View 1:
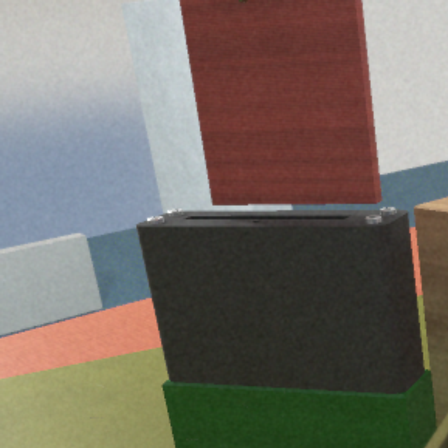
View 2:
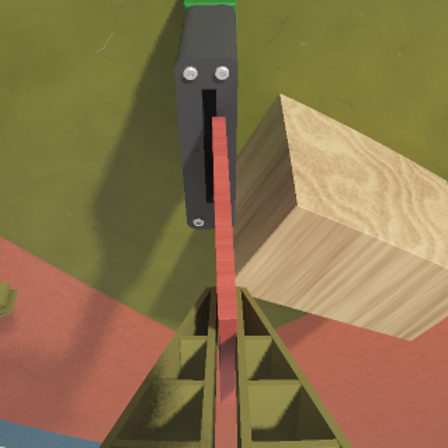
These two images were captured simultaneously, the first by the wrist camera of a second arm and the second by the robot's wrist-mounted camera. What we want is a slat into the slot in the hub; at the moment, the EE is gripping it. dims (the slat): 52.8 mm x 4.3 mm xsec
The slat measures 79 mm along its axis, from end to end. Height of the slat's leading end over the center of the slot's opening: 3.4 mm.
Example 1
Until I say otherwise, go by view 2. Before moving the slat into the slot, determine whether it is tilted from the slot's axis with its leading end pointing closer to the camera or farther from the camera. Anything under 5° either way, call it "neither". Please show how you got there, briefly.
If it were straight, the slat would be seen about 41° from end-on
It's seen about 41° from end-on
Its back end leans 41 - 41 = 0°
Answer: neither

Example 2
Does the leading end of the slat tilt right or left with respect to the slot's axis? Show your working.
Leading end at (219, 175)
50 mm back along its center line: (223, 284)
If it were straight, that would be at (217, 284)
The difference has a component of 6.0 px right
At about 3.3 px/mm, that's 6.0 / 3.3 = 1.8 mm
Its back end leans asin(1.8 / 50) = 2° that way, so its leading end points left
Answer: Left

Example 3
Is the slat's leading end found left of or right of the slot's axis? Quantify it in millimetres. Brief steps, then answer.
Leading end at (219, 175), slot at (210, 151)
Gap along the axis ≈ 3.4 mm
Pushed straight in, it lands at (219, 169)
Its miss has a component of 9.3 px right
Scale that way ≈ 2.69 px/mm
Offset = 9.3 / 2.69 = 3.5 mm
Answer: Right, 3.5 mm

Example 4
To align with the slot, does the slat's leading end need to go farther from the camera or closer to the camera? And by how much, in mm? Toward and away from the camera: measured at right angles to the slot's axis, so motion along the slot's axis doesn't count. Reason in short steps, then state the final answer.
View 2: leading end at (219, 175), slot at (210, 151)
View 1: leading end at (295, 203), slot at (265, 217)
Let g be the gap along the axis, d the offset away from view 2's camera, and s the offset to the right in view 2
s ≈ 3.5 mm
In view 2 it looks 8.9 mm out along the axis: 0.62 g + 0.79 d - 0.01 s = 8.9
In view 1 it looks 3.0 mm out along the axis: 0.98 g - 0.1 d + 0.16 s = 3.0
Solving: g = 3.4 mm, d = 8.7 mm
Answer: Closer, 8.7 mm

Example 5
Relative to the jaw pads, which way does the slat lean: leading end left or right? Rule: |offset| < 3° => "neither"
neither
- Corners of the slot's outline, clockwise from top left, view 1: (181, 219), (191, 216), (352, 215), (344, 219)
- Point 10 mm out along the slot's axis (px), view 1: (259, 183)
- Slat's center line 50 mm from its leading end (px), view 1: (271, 20)
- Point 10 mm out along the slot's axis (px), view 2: (209, 168)
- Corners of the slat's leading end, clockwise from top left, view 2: (212, 116), (225, 116), (225, 223), (214, 223)
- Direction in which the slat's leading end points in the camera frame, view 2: [-0.04, -0.80, 0.60]
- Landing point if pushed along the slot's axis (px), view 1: (297, 214)
